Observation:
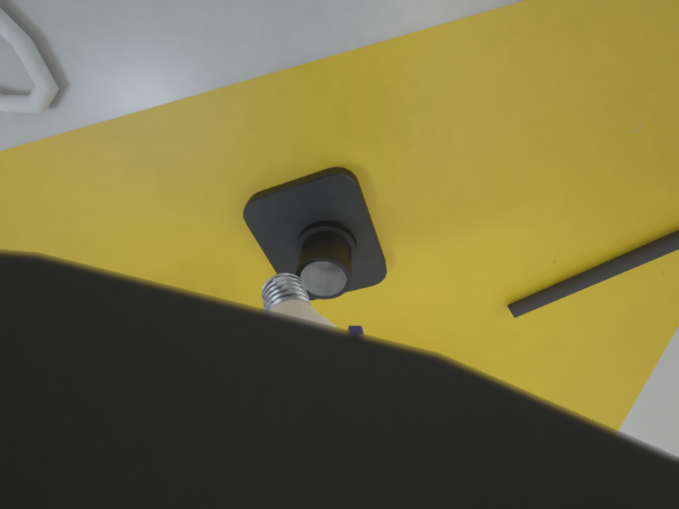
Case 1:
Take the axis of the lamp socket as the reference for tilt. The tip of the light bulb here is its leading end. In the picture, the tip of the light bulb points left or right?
left
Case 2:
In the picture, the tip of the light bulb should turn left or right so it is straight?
right
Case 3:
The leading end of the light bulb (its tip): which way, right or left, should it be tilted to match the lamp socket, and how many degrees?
Right, 18°
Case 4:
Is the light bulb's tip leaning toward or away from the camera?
It's leaning away from the camera.
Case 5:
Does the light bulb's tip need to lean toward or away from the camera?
It needs to lean toward the camera.
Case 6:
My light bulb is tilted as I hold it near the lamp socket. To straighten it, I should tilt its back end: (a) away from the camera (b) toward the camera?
a
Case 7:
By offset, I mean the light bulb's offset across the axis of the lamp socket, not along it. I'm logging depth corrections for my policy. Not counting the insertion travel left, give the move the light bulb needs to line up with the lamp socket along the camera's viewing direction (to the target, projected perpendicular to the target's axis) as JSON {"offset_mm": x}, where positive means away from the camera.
{"offset_mm": -4.0}
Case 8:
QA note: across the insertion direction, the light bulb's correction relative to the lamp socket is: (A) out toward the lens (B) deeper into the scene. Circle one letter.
A
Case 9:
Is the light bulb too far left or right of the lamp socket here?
left
